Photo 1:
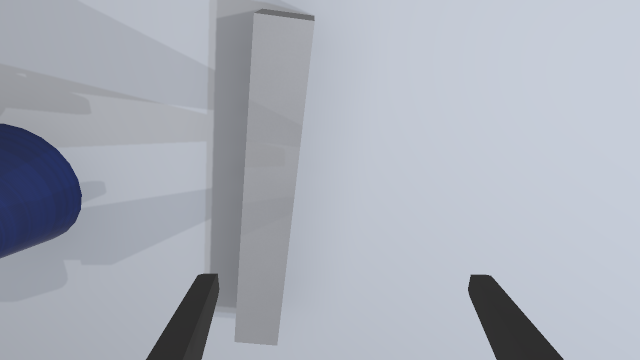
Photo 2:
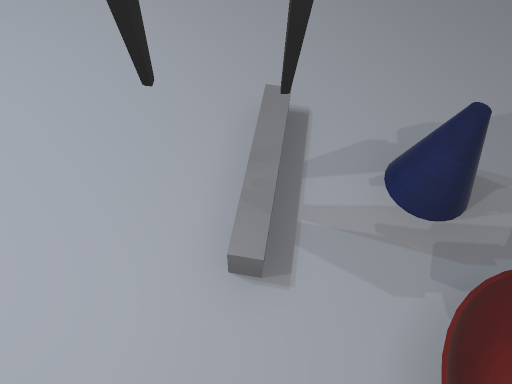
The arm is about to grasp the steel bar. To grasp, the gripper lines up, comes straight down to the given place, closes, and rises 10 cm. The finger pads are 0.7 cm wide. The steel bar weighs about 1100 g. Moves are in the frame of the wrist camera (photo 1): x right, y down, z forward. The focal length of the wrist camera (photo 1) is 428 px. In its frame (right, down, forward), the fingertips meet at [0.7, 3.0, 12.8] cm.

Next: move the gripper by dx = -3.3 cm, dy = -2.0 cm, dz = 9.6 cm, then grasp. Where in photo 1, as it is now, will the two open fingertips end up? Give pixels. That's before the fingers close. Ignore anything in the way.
[198, 199] and [342, 199]

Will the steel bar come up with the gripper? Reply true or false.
true

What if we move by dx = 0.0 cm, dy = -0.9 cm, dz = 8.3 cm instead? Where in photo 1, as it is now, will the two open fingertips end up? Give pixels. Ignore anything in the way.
[258, 222] and [410, 223]

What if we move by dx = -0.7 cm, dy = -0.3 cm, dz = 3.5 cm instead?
[221, 250] and [419, 251]
